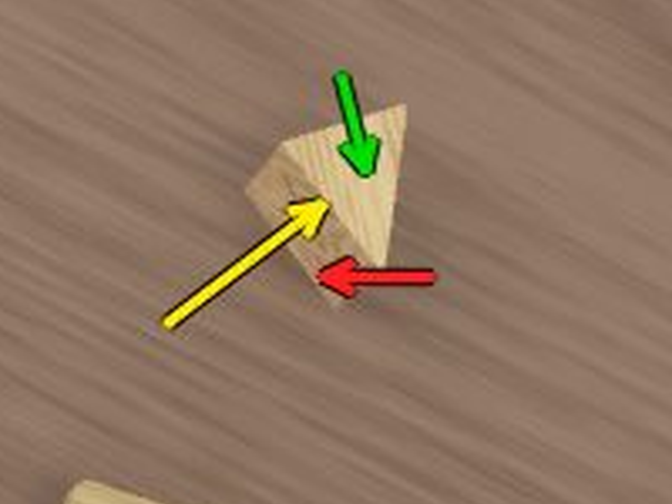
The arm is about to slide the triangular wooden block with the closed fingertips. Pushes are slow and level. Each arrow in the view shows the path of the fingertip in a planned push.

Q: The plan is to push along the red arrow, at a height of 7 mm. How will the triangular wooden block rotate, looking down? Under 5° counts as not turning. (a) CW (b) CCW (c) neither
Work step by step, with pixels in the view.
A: The push goes from (430, 277) to (324, 276).
In the view, it goes mostly left.
The center of mass is at (333, 197). Projected to the push's height, it's at (318, 211).
The push's line passes below the center of mass.
Pushing left, below the center of mass, turns it clockwise.
Answer: a
